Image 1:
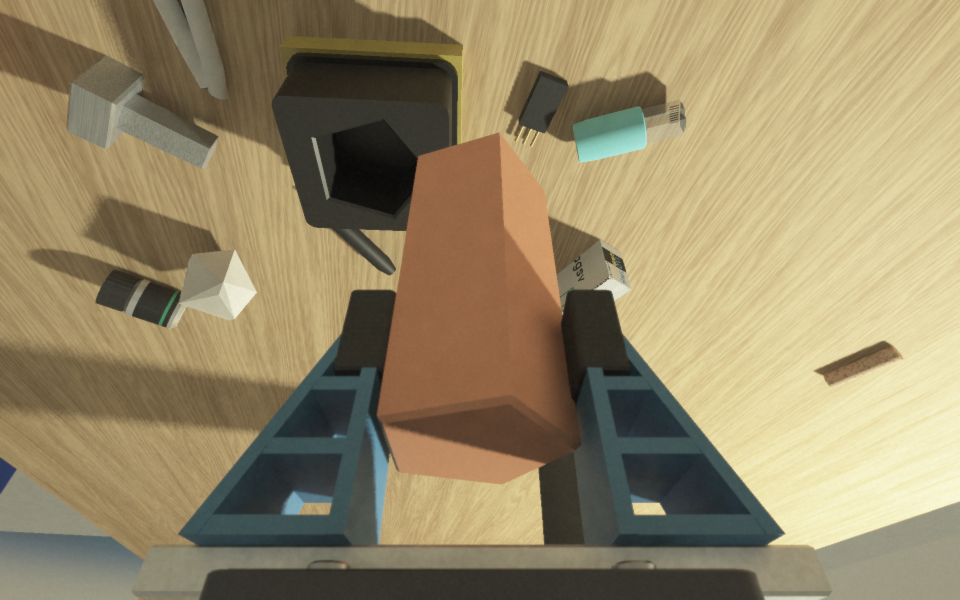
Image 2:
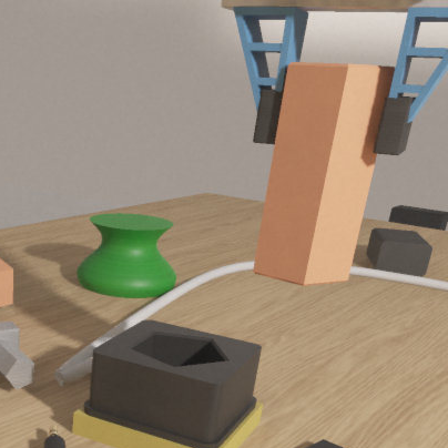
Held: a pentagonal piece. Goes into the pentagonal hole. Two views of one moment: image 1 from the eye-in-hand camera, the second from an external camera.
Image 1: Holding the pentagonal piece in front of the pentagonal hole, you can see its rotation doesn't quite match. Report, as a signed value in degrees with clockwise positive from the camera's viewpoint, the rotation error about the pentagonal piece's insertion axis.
-2.8 degrees

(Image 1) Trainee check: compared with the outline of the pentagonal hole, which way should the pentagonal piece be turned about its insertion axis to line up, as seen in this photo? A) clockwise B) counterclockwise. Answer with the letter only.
A

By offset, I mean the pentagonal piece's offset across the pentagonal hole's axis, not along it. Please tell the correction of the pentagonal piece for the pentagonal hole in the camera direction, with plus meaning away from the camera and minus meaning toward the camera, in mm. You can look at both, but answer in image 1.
+26.3 mm

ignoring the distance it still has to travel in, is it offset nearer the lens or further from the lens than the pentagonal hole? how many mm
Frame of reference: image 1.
nearer the lens, 26.3 mm

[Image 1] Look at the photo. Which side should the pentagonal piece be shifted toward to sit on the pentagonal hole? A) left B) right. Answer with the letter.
A

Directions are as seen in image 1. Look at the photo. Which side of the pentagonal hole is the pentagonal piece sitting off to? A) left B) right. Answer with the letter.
B

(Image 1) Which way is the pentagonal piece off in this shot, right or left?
It's off to the right.
